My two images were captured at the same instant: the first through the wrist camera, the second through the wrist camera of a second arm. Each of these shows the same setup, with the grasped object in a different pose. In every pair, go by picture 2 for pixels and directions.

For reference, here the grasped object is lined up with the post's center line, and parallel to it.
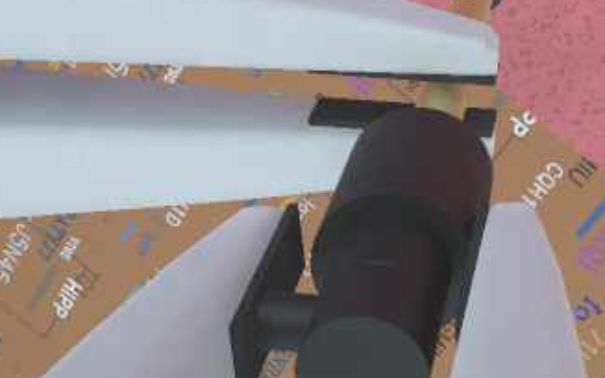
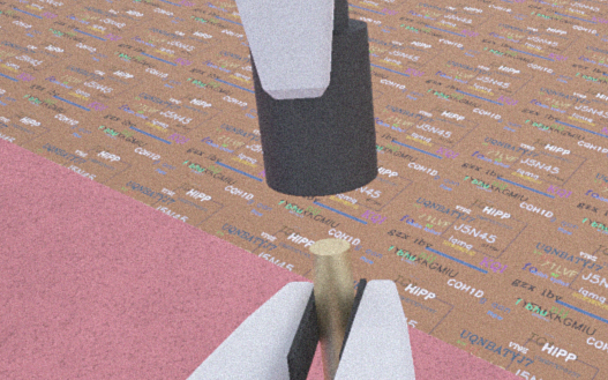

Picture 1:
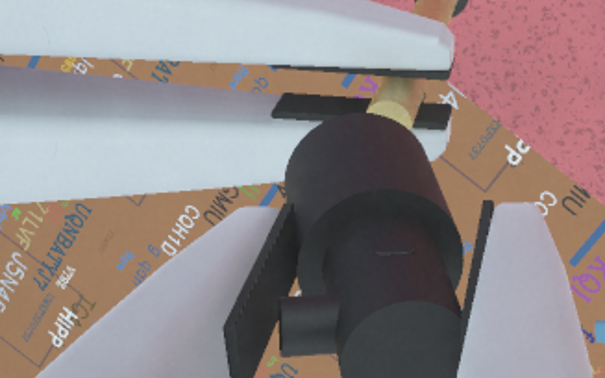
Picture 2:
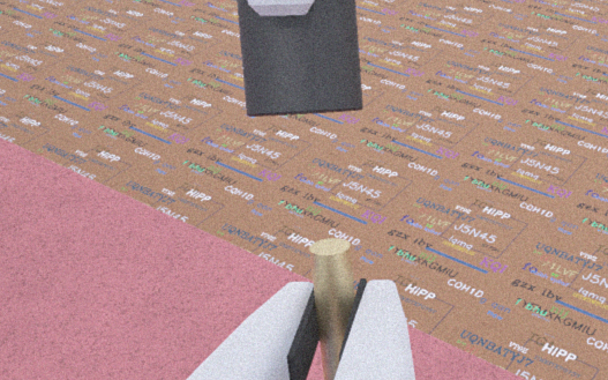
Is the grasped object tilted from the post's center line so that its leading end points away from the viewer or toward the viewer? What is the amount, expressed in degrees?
toward, 16°
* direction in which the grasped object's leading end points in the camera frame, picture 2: [0.06, 0.99, 0.10]
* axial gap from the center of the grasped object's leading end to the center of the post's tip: 24 mm

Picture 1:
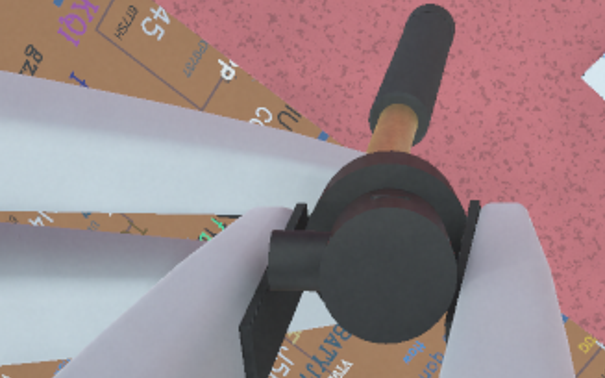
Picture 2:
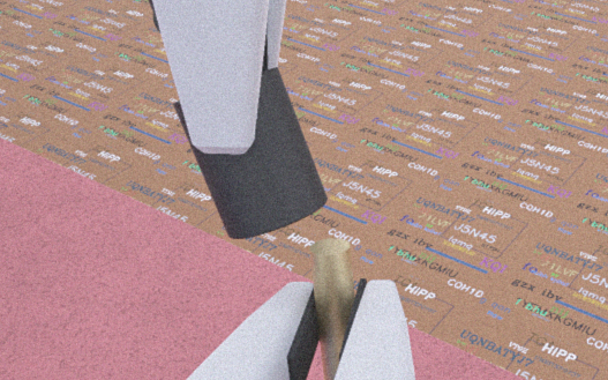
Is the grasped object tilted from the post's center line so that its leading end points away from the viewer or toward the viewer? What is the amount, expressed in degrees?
toward, 9°
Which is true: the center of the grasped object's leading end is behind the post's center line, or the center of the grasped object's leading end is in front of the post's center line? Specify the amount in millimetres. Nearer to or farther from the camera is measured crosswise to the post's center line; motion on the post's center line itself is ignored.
behind, 8 mm
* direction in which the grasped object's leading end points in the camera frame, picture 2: [0.31, 0.92, 0.26]
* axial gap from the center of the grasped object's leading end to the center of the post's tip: 3 mm

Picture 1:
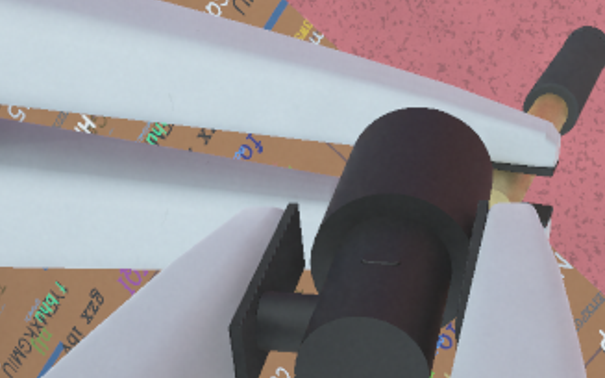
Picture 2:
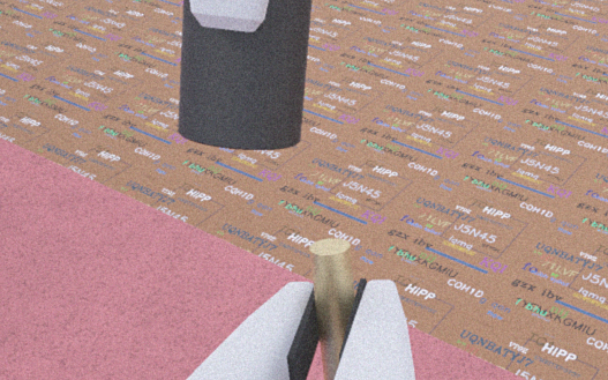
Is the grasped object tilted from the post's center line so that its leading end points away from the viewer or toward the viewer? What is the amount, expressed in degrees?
toward, 4°
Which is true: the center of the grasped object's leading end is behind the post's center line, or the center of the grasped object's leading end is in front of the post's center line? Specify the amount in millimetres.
in front, 3 mm
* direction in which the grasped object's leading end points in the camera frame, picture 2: [-0.13, 0.96, 0.27]
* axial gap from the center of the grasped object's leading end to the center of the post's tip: 22 mm
